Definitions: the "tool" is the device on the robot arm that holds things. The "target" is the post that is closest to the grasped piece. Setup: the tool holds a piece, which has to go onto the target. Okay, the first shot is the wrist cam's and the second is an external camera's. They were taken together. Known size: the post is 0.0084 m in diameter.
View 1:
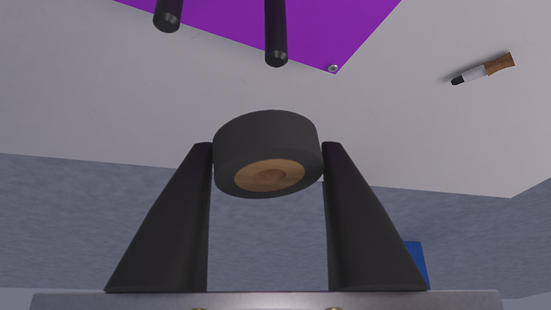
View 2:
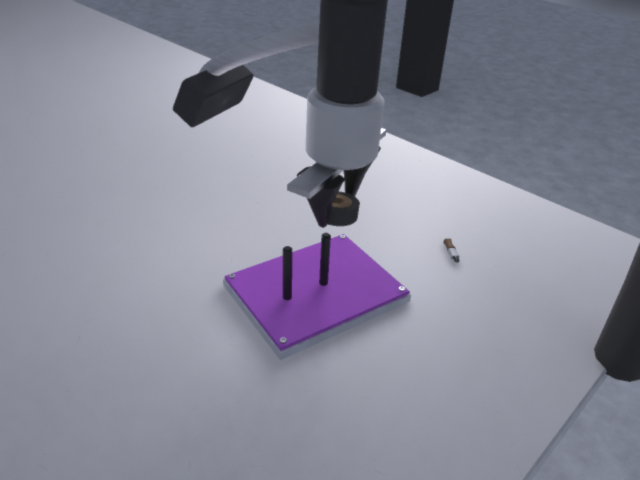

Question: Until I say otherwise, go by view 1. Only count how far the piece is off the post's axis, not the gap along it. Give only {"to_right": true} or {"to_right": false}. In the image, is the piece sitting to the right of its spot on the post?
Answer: {"to_right": false}
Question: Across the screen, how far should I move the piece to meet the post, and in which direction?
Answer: 4.6 mm to the right
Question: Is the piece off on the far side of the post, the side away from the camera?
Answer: Yes
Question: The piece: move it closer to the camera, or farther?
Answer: Closer
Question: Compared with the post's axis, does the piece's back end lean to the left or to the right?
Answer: right
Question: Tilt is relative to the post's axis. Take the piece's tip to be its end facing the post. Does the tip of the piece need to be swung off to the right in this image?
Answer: Yes.
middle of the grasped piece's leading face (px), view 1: (264, 139)
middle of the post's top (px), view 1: (276, 62)
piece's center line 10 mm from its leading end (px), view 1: (268, 164)
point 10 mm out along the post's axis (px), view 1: (277, 84)
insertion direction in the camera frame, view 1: [-0.02, -0.87, 0.50]
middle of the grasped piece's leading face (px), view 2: (335, 216)
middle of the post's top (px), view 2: (326, 234)
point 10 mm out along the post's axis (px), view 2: (326, 224)
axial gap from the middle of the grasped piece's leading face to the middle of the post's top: 25.5 mm
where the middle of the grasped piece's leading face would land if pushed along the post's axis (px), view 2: (334, 240)
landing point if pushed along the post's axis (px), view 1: (264, 82)
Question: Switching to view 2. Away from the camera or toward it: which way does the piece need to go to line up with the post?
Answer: away
